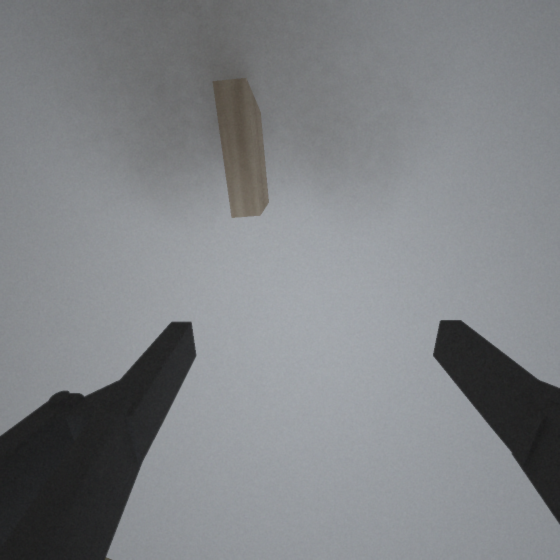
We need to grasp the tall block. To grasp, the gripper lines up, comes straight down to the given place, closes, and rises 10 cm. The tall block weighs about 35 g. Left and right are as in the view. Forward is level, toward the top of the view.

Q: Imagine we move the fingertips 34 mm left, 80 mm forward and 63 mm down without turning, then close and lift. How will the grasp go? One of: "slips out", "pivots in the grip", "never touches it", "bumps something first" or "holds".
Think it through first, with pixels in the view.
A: Open fingertips: [152, 149] and [343, 145]
Their height above the table: 42 mm
Way in: clear.
The fingers overlap it by 28 mm from their tips.
Width at the pads: 14 mm
Once gripped, the pads press on it head-on.
Weight: about 35 g
Center of mass: [248, 157], 5 mm horizontally from the middle of where it's gripped
The pads can hold that.
Answer: holds
